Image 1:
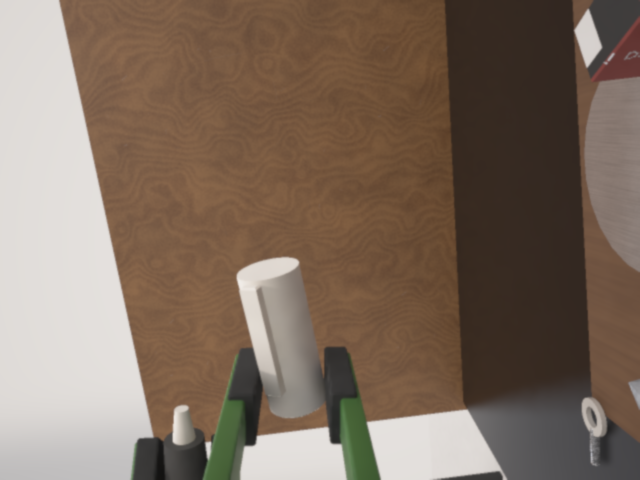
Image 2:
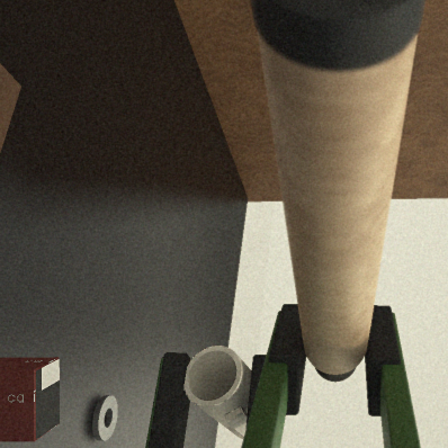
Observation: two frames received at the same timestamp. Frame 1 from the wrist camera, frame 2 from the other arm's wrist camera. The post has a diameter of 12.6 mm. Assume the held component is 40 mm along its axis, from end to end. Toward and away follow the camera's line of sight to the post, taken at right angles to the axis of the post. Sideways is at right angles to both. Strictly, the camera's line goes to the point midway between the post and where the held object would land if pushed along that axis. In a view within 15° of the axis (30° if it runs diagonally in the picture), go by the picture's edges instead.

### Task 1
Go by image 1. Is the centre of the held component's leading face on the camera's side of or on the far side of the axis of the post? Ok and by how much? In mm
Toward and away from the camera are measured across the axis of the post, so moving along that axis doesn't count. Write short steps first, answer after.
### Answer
Image 1: leading end at (298, 400), post at (181, 408)
Image 2: leading end at (212, 375), post at (335, 368)
Let g be the gap along the axis, d the offset away from image 1's camera, and s the offset to the right in image 1
s ≈ 32.4 mm
In image 1 it looks -3.2 mm out along the axis: 0.88 g + 0.47 d - 0.05 s = -3.2
In image 2 it looks 1.5 mm out along the axis: 0.25 g - 0.96 d - 0.15 s = 1.5
Solving: g = 1.5 mm, d = -6.2 mm
Answer: camera's side, 6.2 mm
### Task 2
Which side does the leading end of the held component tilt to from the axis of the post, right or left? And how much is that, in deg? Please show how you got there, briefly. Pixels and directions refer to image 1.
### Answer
Leading end at (298, 400)
30 mm back along its center line: (275, 302)
If it were straight, that would be at (294, 298)
The difference has a component of 19.1 px left
At about 3.75 px/mm, that's 19.1 / 3.75 = 5.1 mm
Its tail end leans asin(5.1 / 30) = 10° that way, so its leading end points right
Answer: right, 10°
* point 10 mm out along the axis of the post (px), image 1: (178, 376)
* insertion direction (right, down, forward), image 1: [0.03, 0.98, 0.21]
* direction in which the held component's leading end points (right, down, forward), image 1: [0.19, 0.94, 0.27]
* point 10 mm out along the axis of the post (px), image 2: (335, 377)
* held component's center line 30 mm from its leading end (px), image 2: (244, 404)
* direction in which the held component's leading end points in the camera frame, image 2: [-0.13, -0.57, -0.81]
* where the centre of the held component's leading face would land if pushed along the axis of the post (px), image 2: (211, 373)
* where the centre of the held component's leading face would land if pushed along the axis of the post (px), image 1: (298, 406)
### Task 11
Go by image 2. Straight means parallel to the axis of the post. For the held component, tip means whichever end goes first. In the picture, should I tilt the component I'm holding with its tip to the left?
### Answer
No
